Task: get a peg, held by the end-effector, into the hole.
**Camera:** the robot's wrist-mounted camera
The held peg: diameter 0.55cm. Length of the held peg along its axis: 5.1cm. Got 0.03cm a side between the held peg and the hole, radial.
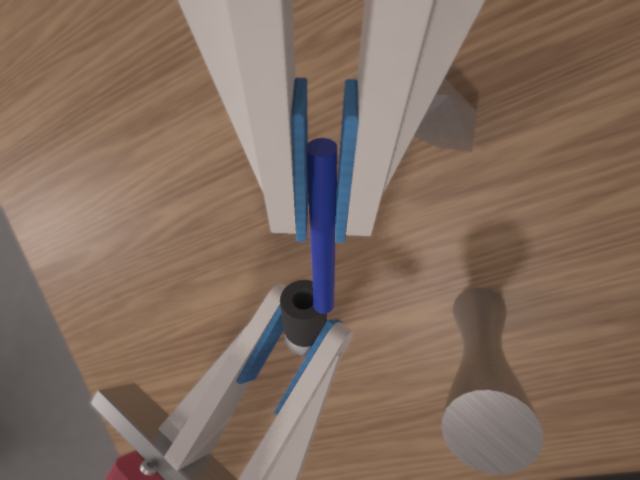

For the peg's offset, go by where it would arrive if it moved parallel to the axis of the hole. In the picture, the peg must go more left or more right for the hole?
More left
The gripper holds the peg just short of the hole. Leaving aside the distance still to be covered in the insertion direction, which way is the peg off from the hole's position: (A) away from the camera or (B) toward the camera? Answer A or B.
B
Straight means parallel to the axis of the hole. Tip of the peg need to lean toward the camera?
No
